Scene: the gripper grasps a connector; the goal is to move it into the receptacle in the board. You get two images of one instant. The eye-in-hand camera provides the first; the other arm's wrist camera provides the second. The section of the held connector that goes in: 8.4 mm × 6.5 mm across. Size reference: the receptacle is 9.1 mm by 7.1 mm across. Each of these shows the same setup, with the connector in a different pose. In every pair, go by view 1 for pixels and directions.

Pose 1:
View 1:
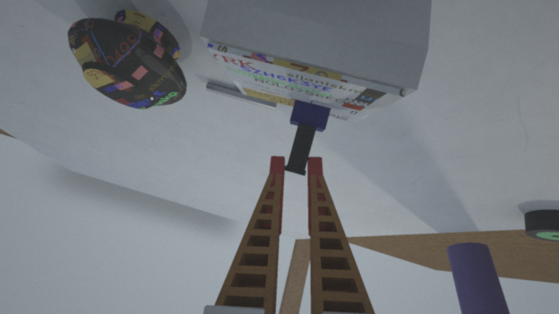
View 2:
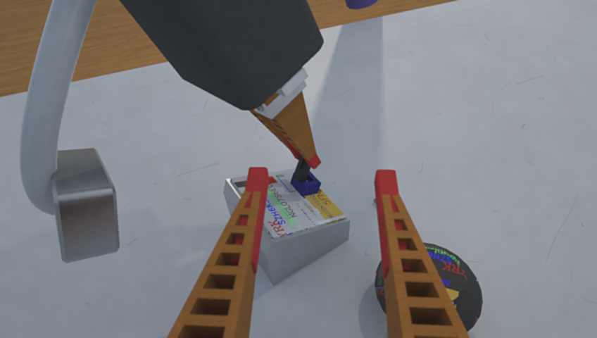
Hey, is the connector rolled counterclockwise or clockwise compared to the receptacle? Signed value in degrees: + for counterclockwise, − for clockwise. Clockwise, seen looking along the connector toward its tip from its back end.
+3
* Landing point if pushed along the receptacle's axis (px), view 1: [307, 124]

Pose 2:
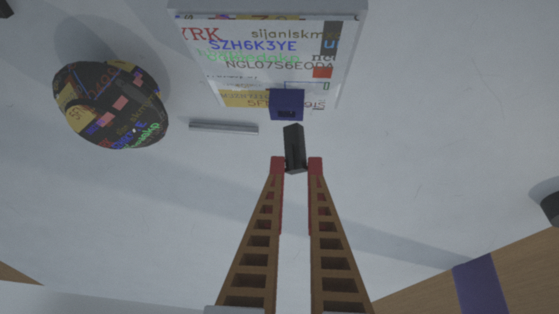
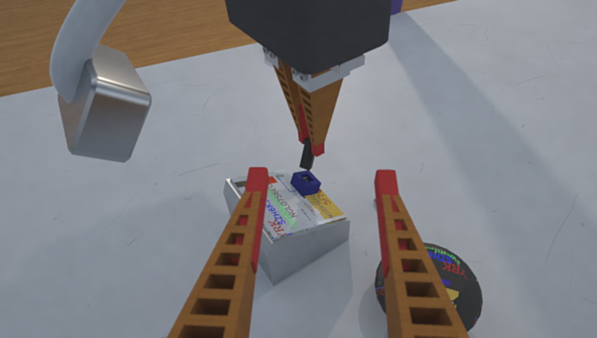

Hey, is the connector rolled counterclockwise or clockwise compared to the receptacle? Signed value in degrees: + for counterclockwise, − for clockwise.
+31
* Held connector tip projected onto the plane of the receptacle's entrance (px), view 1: [293, 113]
